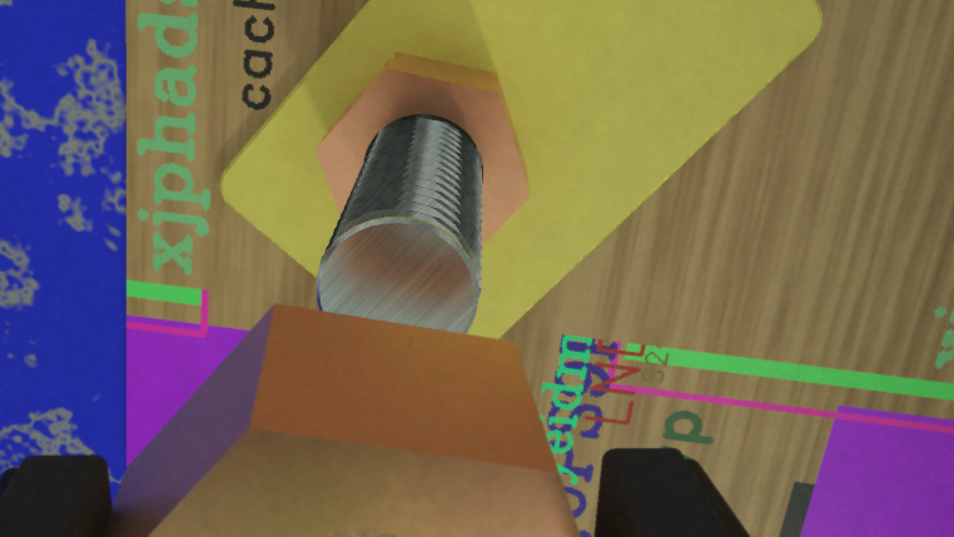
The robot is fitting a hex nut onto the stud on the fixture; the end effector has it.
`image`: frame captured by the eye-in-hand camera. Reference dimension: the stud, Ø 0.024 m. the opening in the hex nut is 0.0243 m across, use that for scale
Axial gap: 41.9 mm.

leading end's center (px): (358, 496)
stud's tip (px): (396, 295)
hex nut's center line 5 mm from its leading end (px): (358, 530)
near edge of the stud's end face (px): (411, 224)
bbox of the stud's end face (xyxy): [319, 223, 473, 364]
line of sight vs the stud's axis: 25°
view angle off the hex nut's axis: 37°
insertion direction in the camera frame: [0.08, -0.32, 0.94]
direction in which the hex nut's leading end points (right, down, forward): [-0.05, -0.32, 0.95]
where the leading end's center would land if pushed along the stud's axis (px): (396, 310)

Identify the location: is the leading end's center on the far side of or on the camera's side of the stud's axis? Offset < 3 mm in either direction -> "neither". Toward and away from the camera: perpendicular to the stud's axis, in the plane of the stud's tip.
neither

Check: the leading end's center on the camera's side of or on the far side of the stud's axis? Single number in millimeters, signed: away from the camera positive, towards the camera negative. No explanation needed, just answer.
2

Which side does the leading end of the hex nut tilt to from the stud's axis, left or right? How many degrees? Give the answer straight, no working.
left, 7°

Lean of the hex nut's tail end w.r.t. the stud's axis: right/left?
right

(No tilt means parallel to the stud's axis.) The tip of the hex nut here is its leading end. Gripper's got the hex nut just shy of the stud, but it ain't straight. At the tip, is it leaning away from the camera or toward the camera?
Away

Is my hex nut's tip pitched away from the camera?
Yes.
